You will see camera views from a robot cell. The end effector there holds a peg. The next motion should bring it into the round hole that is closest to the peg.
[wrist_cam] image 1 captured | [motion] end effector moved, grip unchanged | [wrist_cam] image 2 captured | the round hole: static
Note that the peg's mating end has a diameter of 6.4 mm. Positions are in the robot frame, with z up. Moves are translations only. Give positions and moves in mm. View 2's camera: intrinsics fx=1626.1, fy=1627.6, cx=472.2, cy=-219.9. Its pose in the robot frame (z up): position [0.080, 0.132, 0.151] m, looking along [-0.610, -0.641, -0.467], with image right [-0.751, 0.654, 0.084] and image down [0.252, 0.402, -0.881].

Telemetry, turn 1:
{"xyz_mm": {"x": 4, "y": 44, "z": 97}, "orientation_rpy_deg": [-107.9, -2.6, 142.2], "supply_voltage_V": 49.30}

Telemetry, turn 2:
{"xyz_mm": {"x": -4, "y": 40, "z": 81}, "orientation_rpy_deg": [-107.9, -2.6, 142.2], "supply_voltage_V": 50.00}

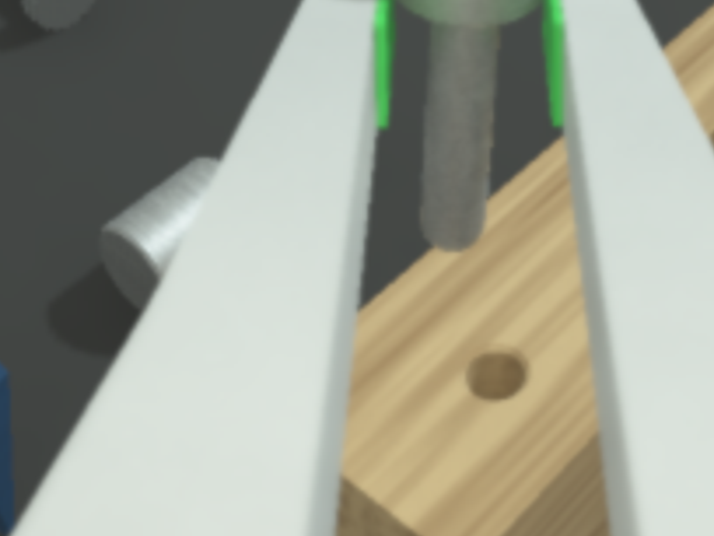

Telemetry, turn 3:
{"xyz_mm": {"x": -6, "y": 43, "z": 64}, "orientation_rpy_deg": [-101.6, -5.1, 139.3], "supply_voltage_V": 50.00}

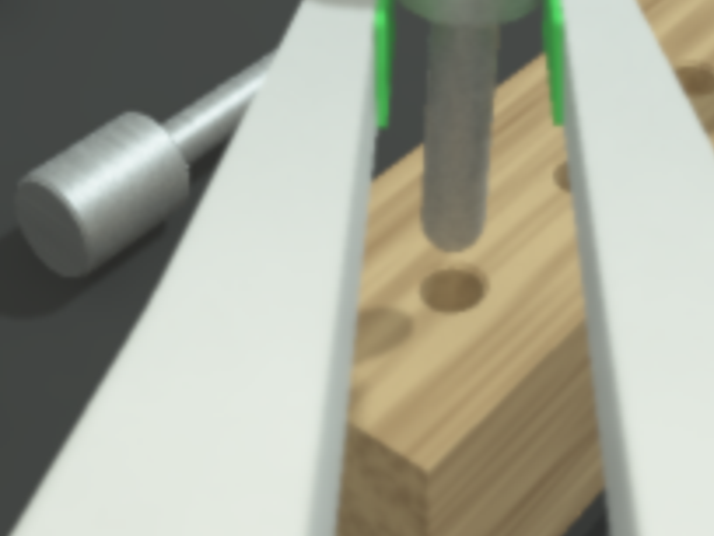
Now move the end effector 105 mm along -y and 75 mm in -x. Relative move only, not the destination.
{"x": -75, "y": -105, "z": 0}
